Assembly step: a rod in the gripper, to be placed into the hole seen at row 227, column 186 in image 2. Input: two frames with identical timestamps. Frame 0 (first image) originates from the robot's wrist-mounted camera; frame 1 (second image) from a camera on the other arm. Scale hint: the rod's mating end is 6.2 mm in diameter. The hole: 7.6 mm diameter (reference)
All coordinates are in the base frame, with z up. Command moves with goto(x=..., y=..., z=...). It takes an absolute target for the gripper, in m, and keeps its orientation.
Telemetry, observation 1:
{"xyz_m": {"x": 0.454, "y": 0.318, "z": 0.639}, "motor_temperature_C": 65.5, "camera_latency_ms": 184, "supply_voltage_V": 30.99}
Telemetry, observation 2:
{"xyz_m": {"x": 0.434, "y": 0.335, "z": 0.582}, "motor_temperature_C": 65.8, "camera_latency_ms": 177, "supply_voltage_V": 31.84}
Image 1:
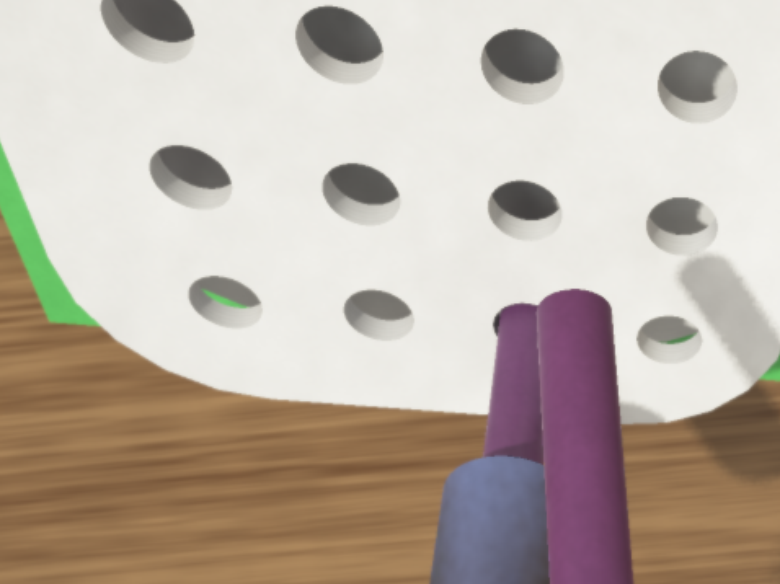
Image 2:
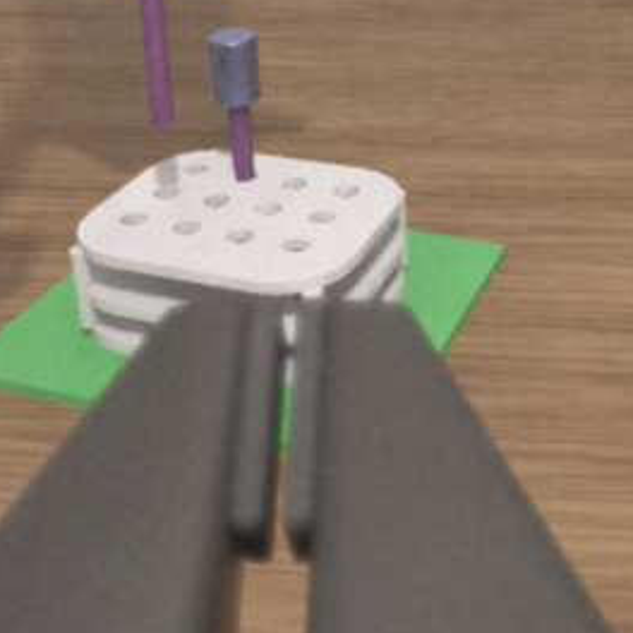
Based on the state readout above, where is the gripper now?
{"x": 0.434, "y": 0.335, "z": 0.582}

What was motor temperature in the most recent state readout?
65.8 C

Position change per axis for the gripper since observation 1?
{"x": -0.020, "y": 0.017, "z": -0.057}

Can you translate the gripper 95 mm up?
goto(x=0.434, y=0.335, z=0.677)
